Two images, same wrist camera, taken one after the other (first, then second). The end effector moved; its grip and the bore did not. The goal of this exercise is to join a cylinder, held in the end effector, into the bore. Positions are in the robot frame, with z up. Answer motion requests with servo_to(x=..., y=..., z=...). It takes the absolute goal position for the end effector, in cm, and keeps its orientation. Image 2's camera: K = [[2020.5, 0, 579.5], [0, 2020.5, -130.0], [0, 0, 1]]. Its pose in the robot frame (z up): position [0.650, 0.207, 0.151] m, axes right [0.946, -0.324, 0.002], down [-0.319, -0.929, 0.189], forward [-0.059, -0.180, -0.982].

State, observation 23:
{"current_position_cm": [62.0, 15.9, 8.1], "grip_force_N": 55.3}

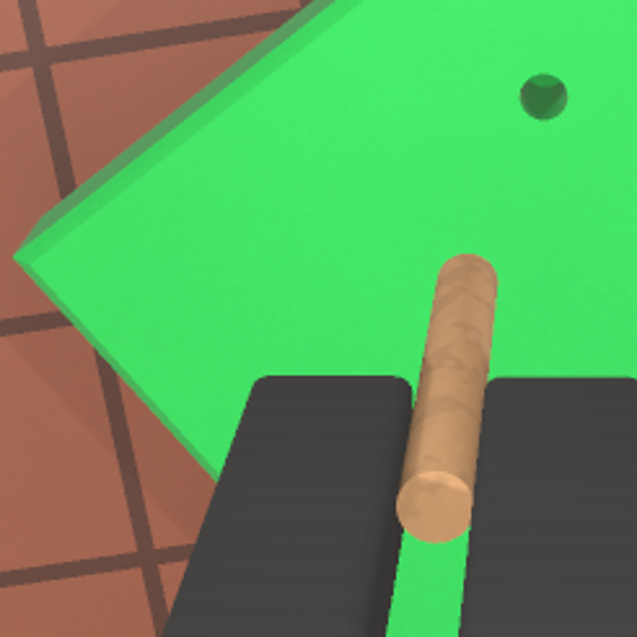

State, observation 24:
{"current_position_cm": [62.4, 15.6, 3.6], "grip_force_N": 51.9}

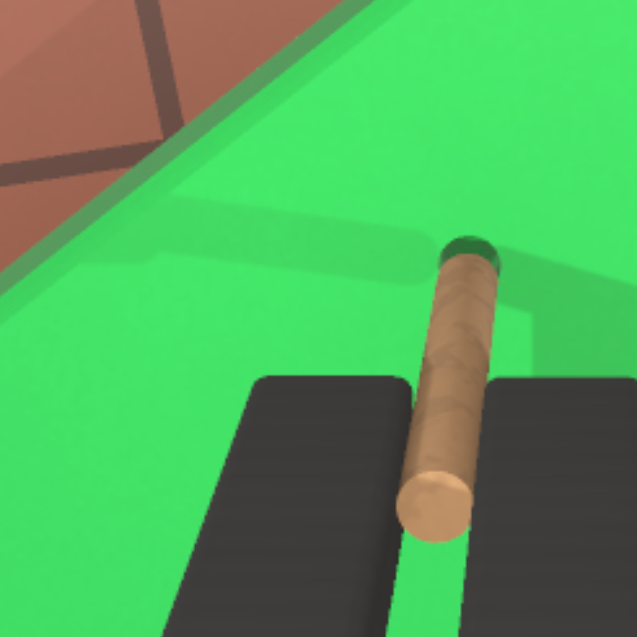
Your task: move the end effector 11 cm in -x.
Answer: servo_to(x=51.4, y=15.6, z=3.6)
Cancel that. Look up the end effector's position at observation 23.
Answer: [62.0, 15.9, 8.1]
